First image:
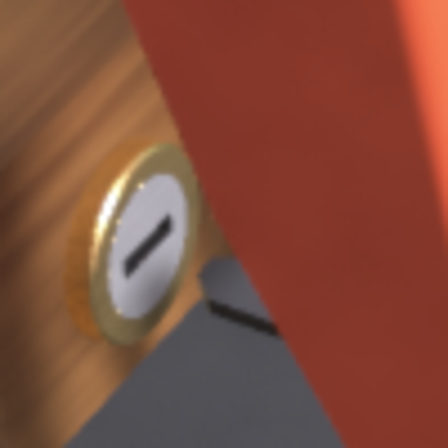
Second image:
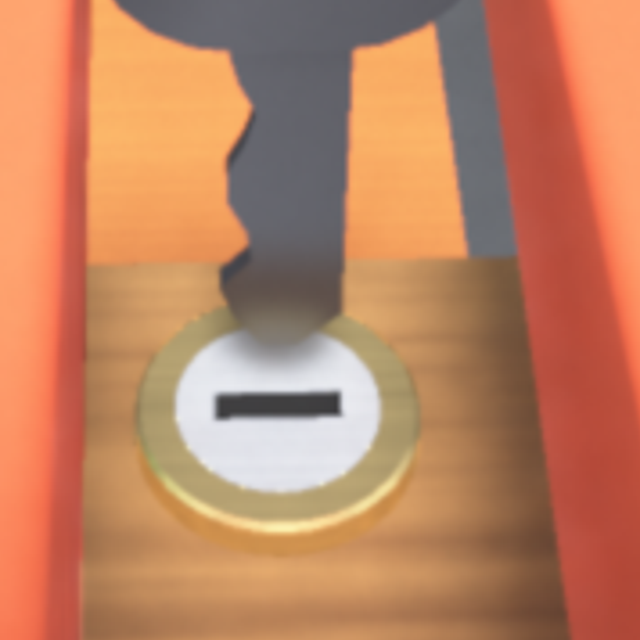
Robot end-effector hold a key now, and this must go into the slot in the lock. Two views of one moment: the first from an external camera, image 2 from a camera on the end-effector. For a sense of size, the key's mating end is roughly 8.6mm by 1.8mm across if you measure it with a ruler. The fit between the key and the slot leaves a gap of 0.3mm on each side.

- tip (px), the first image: [204, 272]
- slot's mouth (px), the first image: [147, 246]
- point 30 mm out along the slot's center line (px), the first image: [416, 325]
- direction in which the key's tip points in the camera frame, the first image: [-0.91, -0.34, 0.24]
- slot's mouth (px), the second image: [277, 405]
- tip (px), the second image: [279, 334]
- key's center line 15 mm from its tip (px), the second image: [282, 177]
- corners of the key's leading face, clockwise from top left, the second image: [260, 325], [296, 325], [298, 344], [261, 344]
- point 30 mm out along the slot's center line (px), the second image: [284, 108]
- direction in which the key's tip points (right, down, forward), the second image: [0.00, 0.82, 0.57]
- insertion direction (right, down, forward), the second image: [0.00, 0.78, 0.62]
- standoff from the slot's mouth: 6 mm
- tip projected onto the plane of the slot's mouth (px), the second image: [277, 392]
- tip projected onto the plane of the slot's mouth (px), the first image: [148, 255]
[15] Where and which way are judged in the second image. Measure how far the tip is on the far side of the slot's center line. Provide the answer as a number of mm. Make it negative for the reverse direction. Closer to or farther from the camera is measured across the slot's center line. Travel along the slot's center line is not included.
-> +1
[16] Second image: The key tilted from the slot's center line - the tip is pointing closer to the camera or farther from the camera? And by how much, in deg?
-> 4° closer
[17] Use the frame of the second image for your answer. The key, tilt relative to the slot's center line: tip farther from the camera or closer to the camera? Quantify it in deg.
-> 4° closer
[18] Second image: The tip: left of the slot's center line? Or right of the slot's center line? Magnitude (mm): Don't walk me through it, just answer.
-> 0 mm
